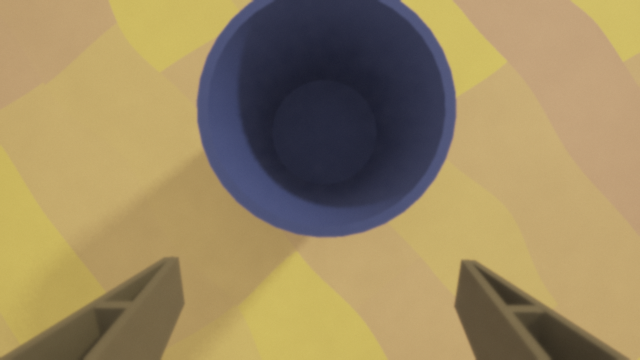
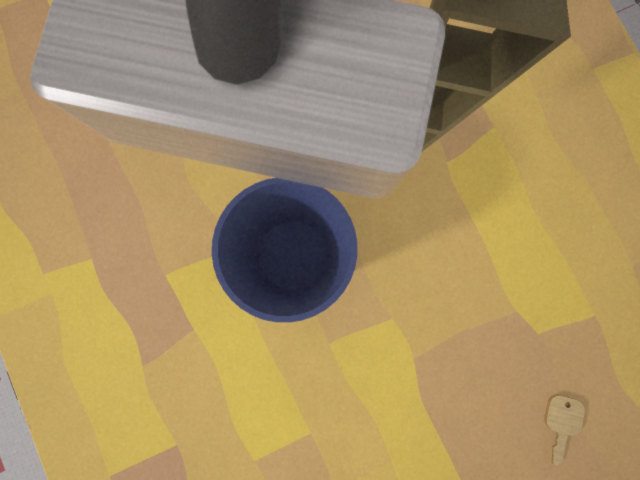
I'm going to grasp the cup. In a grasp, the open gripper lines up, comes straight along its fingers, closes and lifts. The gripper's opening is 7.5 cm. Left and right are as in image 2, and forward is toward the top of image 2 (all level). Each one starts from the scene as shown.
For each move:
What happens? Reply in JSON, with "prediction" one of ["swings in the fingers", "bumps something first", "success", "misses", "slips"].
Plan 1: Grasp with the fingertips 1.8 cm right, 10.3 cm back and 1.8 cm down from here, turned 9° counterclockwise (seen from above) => {"prediction": "misses"}
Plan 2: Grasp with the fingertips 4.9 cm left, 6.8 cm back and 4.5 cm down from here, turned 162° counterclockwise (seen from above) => {"prediction": "bumps something first"}
